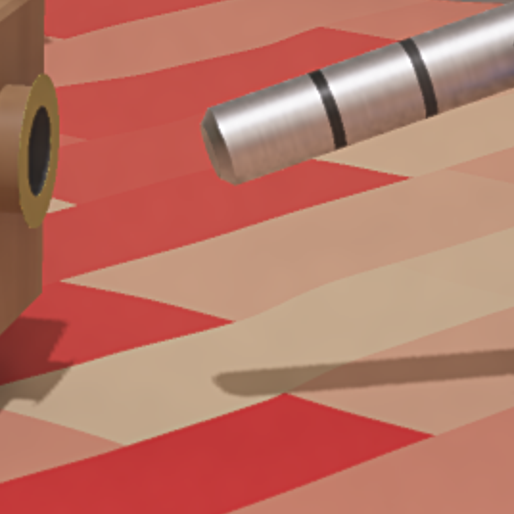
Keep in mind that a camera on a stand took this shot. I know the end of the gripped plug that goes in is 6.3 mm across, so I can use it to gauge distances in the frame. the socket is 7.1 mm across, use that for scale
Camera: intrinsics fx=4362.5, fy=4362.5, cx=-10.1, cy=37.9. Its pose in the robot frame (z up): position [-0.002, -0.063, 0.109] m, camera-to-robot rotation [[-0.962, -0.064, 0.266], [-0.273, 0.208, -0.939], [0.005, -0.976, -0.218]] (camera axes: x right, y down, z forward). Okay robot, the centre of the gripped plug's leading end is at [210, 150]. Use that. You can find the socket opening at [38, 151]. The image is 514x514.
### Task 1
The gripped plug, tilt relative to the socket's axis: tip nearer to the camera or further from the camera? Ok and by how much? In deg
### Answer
20° nearer
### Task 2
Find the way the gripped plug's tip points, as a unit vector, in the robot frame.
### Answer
[0.86, 0.40, -0.31]
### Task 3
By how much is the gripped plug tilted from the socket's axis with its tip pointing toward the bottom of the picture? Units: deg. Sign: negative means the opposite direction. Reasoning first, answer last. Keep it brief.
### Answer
Tip at [210, 150]
20 mm back along its center line: [452, 65]
If it were straight, that would be at [467, 169]
The difference has a component of 103.5 px toward the top of the picture
At about 13.06 px/mm, that's 103.5 / 13.06 = 7.9 mm
Its back end leans asin(7.9 / 20) = 23° that way, so its tip points toward the bottom of the picture
So: +23
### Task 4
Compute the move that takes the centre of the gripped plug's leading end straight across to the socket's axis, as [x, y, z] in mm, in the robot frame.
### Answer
[0.0, 2.6, -0.3]
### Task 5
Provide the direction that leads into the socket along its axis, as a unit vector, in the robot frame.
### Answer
[1.00, 0.00, 0.00]
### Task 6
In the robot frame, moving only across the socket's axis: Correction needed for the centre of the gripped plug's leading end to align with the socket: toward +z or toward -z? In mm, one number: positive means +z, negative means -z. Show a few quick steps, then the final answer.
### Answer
Move toward the bottom of the picture ≈ 1.0 mm, along [0.00, 0.25, -0.97]
Move further from the camera ≈ -2.5 mm, along [0.00, -0.97, -0.25]
z: 1.0 × -0.97 + -2.5 × -0.25 = -0.3 mm
So: -0.3
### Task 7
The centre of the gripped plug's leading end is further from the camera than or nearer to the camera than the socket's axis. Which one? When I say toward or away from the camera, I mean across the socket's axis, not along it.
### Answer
further
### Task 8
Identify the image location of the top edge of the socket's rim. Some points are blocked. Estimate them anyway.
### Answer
[42, 105]
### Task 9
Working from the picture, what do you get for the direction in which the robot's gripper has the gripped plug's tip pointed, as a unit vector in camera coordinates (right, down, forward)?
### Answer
[-0.94, 0.33, -0.08]
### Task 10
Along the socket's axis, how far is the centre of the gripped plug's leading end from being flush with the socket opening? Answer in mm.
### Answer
13.0 mm
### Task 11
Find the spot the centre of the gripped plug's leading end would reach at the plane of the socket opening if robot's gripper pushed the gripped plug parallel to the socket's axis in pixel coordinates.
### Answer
[47, 139]
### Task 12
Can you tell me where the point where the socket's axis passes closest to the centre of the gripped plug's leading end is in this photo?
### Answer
[202, 163]
